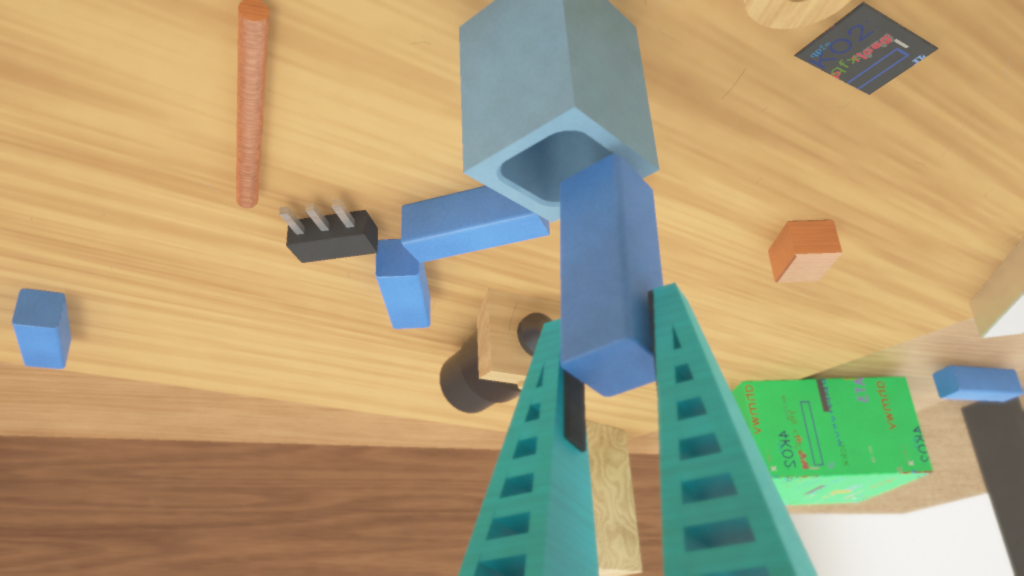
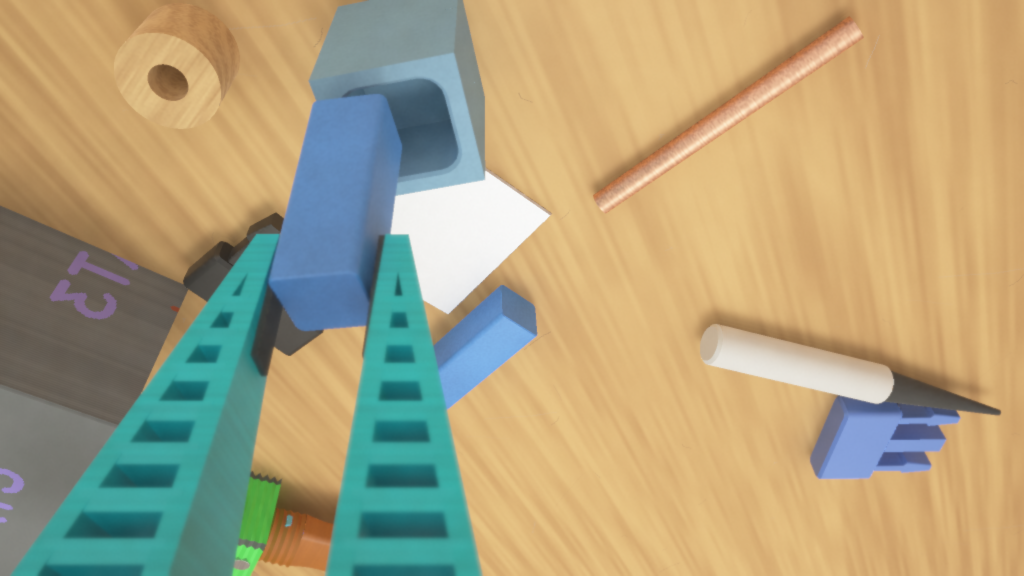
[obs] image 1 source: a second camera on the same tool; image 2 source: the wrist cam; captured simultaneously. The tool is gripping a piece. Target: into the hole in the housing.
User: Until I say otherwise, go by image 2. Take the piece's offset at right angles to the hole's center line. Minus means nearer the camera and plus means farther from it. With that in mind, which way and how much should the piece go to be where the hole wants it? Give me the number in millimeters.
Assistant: +2 mm
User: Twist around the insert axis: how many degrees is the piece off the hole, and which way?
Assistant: 2°, clockwise
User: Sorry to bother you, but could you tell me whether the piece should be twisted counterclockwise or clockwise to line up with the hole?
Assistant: Counterclockwise
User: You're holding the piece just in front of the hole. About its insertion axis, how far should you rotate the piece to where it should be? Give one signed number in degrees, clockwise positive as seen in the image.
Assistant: -2°
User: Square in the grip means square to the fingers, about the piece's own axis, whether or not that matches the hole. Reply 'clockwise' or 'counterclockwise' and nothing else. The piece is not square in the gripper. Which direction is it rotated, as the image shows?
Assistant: counterclockwise
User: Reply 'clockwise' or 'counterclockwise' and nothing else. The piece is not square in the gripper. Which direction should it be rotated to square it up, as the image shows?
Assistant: clockwise
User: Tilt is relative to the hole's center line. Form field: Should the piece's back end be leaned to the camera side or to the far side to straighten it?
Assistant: The back end should be leaned 12° to the camera side.
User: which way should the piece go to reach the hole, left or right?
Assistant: right
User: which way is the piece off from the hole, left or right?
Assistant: left
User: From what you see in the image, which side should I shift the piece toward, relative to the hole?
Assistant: The right
